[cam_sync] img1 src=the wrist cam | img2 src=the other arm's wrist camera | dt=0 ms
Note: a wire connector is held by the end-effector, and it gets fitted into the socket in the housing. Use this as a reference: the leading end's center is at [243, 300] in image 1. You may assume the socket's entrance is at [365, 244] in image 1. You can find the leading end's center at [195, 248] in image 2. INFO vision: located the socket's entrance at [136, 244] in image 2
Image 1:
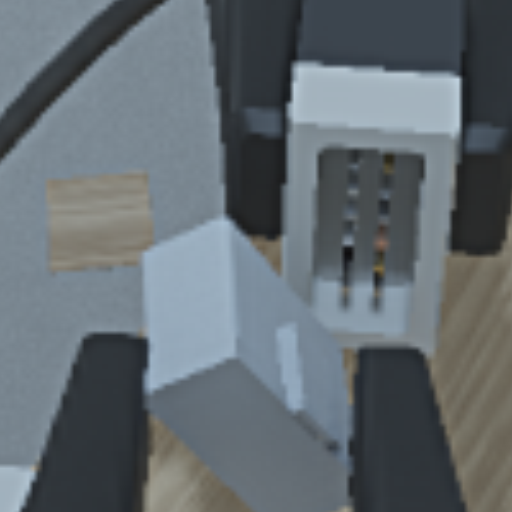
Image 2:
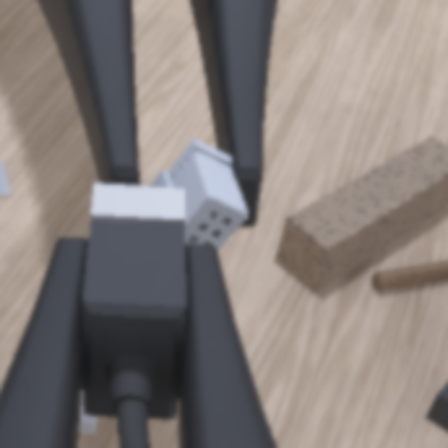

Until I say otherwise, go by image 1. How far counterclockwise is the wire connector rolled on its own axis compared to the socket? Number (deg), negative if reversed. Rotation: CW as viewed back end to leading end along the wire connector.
+32

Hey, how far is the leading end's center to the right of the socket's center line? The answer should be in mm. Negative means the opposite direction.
-8.6

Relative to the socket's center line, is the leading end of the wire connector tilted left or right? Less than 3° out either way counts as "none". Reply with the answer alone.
Left

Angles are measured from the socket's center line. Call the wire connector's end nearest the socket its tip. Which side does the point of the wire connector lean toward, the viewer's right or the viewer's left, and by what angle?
The viewer's left, 10°

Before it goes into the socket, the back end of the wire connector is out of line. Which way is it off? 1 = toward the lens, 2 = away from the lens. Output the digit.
2

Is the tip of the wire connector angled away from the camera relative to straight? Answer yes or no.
no

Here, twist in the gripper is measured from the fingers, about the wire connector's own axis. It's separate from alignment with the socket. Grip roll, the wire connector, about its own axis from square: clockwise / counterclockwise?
Counterclockwise

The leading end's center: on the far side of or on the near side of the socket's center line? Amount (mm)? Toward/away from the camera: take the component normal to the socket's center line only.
Far side, 3.9 mm

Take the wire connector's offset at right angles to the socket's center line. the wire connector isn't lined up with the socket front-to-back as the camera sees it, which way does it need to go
forward, toward the camera

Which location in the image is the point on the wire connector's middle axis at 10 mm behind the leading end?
[253, 401]

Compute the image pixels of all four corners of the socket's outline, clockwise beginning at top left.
[318, 144], [426, 153], [408, 335], [307, 328]

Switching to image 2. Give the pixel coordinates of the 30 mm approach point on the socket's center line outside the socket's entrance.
[142, 121]

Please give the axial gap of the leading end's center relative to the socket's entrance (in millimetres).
3.6 mm

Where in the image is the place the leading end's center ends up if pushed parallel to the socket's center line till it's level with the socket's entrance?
[195, 264]

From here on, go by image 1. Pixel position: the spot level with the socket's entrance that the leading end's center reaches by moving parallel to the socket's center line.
[248, 269]
